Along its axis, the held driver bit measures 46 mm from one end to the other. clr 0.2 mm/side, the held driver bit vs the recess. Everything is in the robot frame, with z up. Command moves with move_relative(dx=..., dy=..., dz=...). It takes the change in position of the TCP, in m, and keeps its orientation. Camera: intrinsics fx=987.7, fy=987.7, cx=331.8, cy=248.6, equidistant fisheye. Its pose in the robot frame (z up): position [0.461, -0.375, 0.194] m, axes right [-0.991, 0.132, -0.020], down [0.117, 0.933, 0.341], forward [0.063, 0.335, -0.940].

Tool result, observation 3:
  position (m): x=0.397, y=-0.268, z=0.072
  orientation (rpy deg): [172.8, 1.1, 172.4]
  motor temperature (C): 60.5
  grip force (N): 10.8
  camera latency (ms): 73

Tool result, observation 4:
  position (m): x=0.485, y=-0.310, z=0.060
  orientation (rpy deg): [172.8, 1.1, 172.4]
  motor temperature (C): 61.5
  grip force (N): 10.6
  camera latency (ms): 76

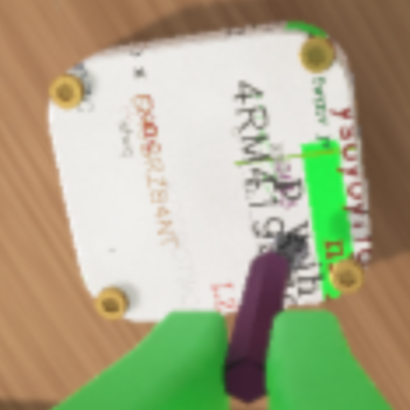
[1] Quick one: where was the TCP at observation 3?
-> x=0.397, y=-0.268, z=0.072
